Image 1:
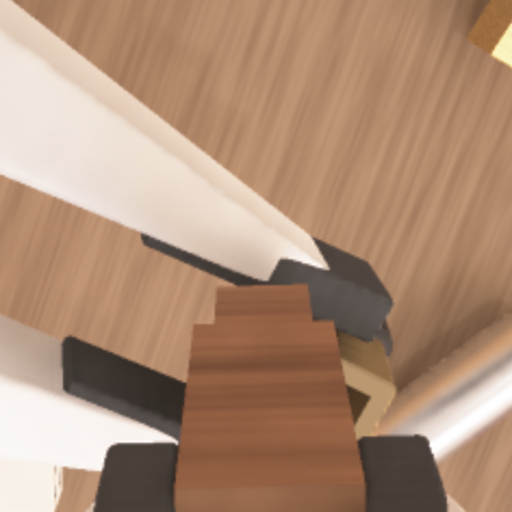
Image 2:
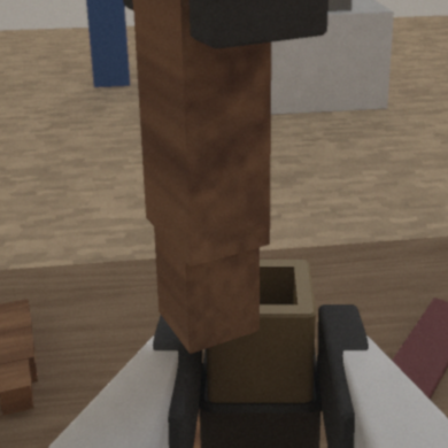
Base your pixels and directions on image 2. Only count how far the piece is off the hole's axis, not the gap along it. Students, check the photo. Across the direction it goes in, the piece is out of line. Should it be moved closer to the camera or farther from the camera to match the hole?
Farther
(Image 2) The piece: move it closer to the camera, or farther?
Farther
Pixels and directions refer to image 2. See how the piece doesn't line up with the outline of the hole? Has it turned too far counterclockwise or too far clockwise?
counterclockwise
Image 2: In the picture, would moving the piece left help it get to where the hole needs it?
No
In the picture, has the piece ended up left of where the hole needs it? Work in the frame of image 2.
Yes
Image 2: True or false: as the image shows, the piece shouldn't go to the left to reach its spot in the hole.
True
